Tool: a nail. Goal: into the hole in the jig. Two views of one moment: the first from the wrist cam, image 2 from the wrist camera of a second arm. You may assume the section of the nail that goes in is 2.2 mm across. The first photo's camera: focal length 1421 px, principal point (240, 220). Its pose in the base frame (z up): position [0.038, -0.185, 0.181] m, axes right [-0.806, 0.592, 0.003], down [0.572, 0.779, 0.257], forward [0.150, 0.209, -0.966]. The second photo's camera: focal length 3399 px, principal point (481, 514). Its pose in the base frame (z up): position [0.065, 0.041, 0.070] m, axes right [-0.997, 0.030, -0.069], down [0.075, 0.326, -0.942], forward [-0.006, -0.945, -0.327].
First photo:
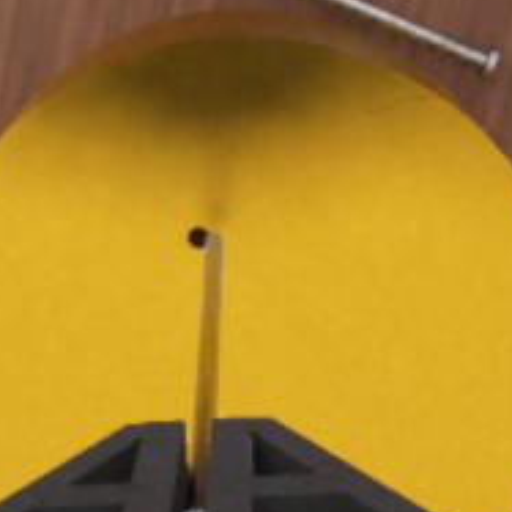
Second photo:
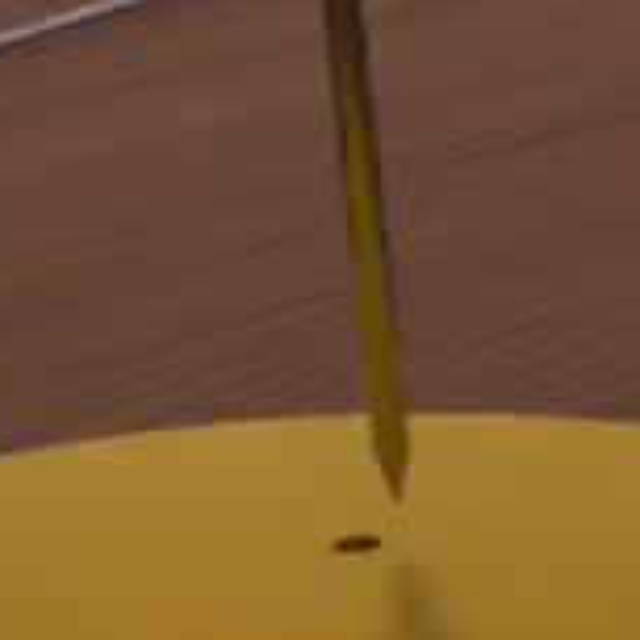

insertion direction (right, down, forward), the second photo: [0.07, 0.94, 0.33]
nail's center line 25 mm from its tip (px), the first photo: (211, 301)
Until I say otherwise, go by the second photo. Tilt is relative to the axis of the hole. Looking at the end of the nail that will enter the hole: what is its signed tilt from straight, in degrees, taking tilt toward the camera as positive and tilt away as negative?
-1.8°
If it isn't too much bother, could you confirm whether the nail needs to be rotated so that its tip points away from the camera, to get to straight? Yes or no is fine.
No
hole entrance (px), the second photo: (357, 544)
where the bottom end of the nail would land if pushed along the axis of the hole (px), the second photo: (400, 541)
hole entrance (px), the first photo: (198, 238)
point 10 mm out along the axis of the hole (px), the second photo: (343, 382)
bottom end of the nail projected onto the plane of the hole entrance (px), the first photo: (215, 227)
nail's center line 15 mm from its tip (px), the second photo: (370, 257)
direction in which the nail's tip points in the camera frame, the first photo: [0.00, -0.30, 0.95]
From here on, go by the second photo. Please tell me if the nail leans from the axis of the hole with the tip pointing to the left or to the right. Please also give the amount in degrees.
right, 1.5°
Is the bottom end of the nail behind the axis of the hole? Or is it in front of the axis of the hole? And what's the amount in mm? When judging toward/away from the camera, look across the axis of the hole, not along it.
in front, 0.2 mm
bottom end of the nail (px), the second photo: (397, 502)
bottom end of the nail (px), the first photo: (214, 232)
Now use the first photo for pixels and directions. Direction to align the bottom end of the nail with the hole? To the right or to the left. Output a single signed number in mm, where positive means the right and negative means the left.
-2.0
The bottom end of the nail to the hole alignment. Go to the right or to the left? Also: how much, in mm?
left, 2.0 mm
